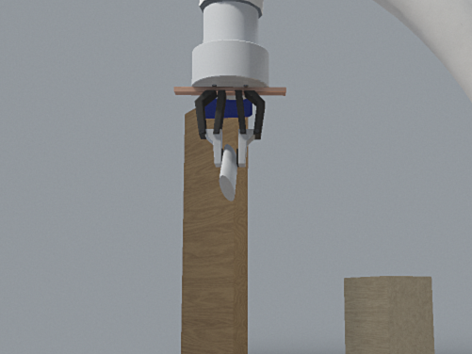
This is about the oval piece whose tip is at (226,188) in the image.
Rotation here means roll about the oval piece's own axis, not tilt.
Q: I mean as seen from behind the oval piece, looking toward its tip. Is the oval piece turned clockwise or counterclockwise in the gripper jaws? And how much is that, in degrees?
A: clockwise, 20 degrees
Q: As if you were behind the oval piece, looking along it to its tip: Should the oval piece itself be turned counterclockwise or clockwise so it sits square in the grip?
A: counterclockwise
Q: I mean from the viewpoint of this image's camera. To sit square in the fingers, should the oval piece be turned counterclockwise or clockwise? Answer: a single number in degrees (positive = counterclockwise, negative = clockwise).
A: -20
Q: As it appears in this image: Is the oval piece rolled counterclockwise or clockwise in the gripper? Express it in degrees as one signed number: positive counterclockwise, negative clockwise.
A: 20
